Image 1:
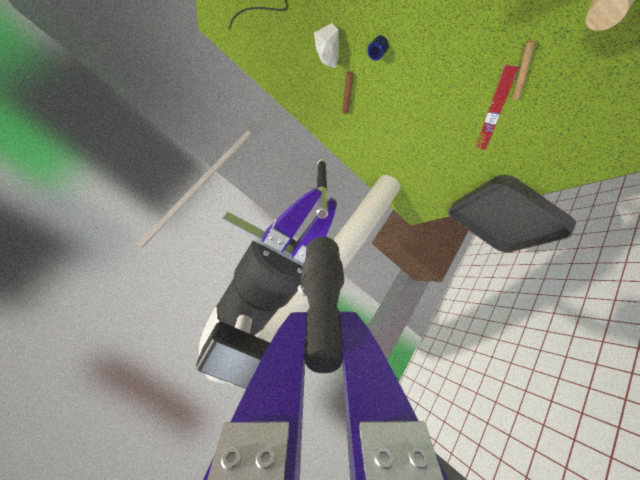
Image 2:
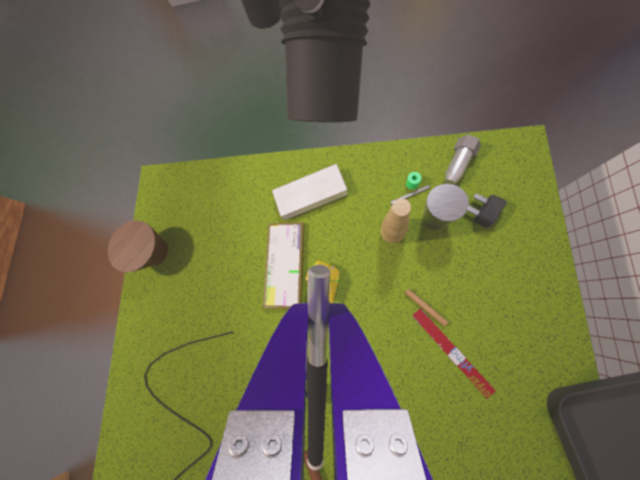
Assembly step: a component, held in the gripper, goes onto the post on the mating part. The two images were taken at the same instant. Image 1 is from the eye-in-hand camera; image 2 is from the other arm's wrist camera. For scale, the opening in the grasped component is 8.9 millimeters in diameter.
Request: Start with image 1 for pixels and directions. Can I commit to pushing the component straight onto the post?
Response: Yes. It's lined up and straight, so guide it straight on.
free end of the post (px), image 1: (322, 213)
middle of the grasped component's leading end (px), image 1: (322, 250)
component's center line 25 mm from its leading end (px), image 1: (322, 277)
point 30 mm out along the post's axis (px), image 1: (322, 233)
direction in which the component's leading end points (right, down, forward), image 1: [0.00, -0.51, 0.86]
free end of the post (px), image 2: (319, 269)
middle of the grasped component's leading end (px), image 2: (322, 119)
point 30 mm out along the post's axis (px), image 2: (321, 190)
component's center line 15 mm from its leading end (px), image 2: (323, 55)
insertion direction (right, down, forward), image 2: [-0.02, 0.88, 0.47]
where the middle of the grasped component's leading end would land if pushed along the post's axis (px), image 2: (319, 269)
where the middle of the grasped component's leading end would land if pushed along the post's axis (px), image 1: (322, 213)
